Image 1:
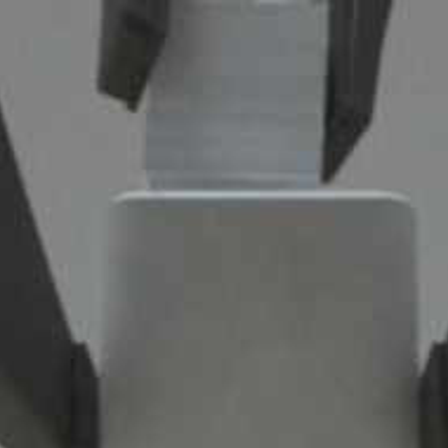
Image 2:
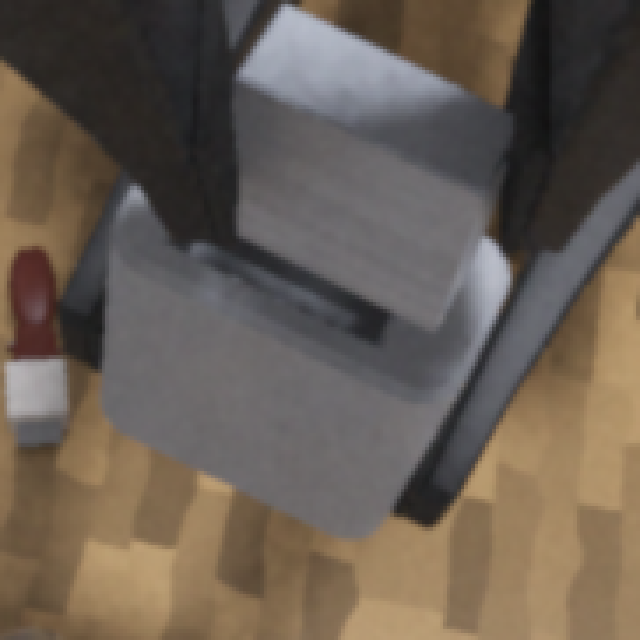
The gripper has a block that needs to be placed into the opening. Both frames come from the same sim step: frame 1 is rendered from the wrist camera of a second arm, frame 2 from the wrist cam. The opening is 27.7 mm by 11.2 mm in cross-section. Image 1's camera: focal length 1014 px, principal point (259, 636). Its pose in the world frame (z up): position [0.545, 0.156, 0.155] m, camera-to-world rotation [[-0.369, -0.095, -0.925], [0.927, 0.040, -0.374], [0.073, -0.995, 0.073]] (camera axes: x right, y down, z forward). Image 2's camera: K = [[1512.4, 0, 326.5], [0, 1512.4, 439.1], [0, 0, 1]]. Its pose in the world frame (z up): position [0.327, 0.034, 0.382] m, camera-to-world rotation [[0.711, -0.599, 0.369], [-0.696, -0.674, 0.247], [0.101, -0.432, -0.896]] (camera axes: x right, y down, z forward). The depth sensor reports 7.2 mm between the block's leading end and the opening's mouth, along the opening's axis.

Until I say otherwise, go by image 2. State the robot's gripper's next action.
Tilt the block's tail end 3.5° to the right, pivoting on its leading end. Roll it 2.8° anticlockwise, as seen from its tail end. Shift the block 6.1 mm to the left and 1.1 mm further from the camera. Then push it straight in.
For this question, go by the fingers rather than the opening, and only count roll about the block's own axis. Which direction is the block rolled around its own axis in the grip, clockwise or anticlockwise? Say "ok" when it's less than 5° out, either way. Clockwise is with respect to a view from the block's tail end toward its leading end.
Clockwise
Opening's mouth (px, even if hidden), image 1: (272, 239)
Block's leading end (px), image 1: (232, 195)
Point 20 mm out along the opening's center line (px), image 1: (272, 117)
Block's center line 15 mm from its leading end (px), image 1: (238, 106)
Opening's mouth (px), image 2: (291, 255)
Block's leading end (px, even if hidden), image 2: (348, 247)
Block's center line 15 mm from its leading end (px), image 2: (364, 177)
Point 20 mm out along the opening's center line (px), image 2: (318, 161)
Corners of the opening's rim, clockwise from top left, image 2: (208, 171), (413, 269), (377, 341), (167, 240)
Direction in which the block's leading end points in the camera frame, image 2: [-0.10, 0.39, 0.92]
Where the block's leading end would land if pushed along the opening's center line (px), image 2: (338, 278)
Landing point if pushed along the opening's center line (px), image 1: (232, 239)
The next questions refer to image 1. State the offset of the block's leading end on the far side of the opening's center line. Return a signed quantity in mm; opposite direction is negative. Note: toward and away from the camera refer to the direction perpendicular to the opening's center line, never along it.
0.2
